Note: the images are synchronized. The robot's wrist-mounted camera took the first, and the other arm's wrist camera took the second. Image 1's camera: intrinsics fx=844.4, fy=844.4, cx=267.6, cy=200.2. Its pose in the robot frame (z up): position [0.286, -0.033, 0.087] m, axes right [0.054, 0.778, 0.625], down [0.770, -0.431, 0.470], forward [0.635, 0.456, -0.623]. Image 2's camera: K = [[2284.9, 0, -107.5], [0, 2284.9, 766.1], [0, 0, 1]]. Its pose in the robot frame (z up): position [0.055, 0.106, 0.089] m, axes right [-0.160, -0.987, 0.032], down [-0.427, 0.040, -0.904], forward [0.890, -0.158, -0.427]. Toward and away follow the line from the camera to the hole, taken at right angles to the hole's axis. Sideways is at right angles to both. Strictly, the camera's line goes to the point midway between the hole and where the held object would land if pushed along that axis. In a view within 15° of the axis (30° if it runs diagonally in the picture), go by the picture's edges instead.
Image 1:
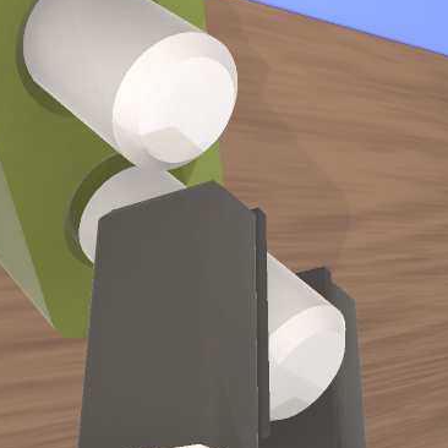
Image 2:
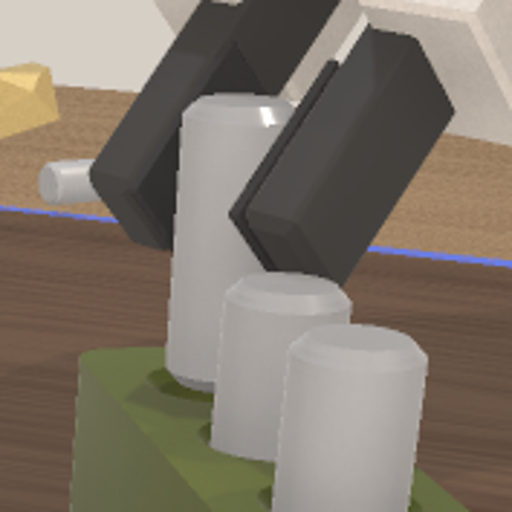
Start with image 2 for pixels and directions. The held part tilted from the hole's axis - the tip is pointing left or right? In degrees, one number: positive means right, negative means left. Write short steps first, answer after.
Tip at [222, 382]
30 mm back along its center line: [238, 168]
If it were straight, that would be at [242, 169]
The difference has a component of 3.8 px left
At about 7.33 px/mm, that's 3.8 / 7.33 = 0.5 mm
Its tail end leans asin(0.5 / 30) = 1° that way, so its tip points right
So: 1
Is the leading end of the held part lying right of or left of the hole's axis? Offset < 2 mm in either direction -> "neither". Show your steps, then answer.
Tip at [222, 382], hole at [215, 383]
Gap along the axis ≈ 0.3 mm
Pushed straight in, it lands at [221, 384]
Its miss has a component of 6.3 px right
Scale that way ≈ 7.03 px/mm
Offset = 6.3 / 7.03 = 0.9 mm
So: neither
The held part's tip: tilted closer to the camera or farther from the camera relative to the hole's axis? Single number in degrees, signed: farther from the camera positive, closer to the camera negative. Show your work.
Tip at [222, 382]
30 mm back along its center line: [238, 168]
If it were straight, that would be at [242, 169]
The difference has a component of 0.5 px farther from the camera
At about 1.34 px/mm, that's 0.5 / 1.34 = 0.4 mm
Its tail end leans asin(0.4 / 30) = 1° that way, so its tip points closer to the camera
So: -1
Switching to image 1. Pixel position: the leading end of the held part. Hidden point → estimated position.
[123, 209]
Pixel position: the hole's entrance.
[127, 208]
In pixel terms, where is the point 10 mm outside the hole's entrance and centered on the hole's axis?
[165, 243]
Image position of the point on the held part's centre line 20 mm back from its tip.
[206, 285]
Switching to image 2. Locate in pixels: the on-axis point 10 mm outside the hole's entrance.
[222, 314]
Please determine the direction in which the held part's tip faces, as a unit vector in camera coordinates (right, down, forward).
[-0.02, 0.91, 0.41]
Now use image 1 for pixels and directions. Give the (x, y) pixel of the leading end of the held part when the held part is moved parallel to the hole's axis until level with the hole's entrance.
[122, 208]
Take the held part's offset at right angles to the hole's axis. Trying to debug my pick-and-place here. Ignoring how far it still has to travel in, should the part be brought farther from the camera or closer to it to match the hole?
Farther
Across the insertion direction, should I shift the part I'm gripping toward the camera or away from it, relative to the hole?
I should shift it away from the camera.
